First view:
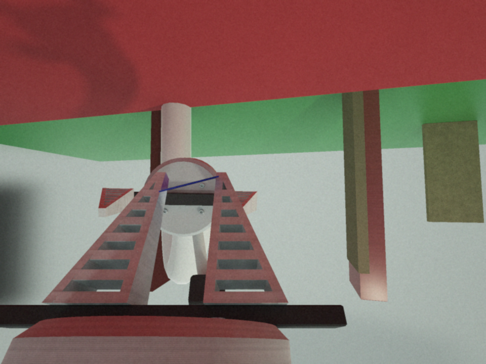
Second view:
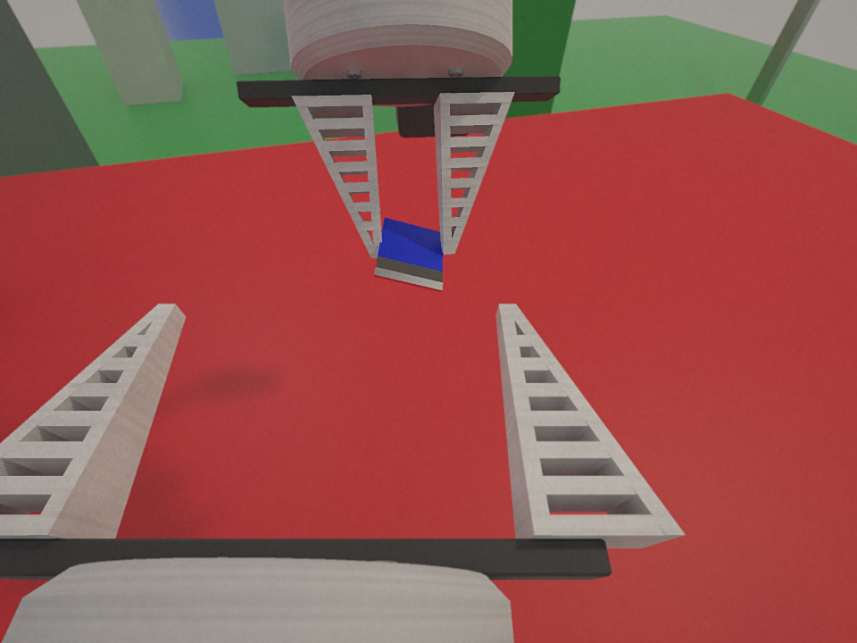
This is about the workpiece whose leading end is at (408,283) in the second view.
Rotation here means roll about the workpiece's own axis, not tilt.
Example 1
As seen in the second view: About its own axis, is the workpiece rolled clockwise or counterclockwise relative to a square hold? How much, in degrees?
clockwise, 15°

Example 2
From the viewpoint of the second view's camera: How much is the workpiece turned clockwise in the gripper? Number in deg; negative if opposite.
+15

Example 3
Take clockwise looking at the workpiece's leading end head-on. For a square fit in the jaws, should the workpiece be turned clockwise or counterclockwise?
counterclockwise
